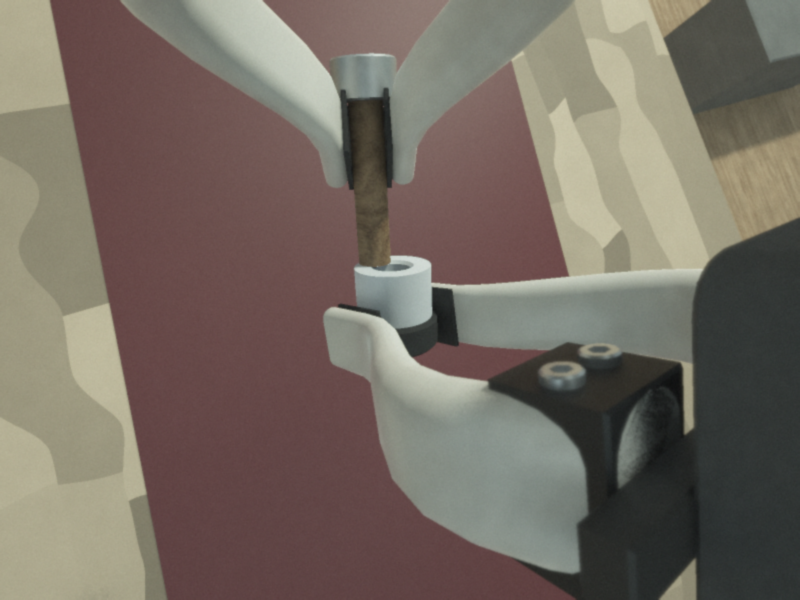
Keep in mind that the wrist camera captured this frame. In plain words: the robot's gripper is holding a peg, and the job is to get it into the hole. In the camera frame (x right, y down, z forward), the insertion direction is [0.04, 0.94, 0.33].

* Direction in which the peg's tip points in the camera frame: [0.04, 0.94, 0.33]
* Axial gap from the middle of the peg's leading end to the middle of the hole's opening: 0.01 cm
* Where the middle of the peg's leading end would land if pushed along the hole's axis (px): (375, 263)
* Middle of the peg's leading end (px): (375, 262)

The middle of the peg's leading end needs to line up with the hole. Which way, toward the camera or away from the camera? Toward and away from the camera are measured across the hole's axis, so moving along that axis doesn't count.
Toward

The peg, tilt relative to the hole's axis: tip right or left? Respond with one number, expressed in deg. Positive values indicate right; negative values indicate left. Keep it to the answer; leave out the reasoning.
0.0
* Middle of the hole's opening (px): (392, 265)
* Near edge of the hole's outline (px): (393, 270)
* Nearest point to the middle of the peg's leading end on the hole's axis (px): (392, 265)
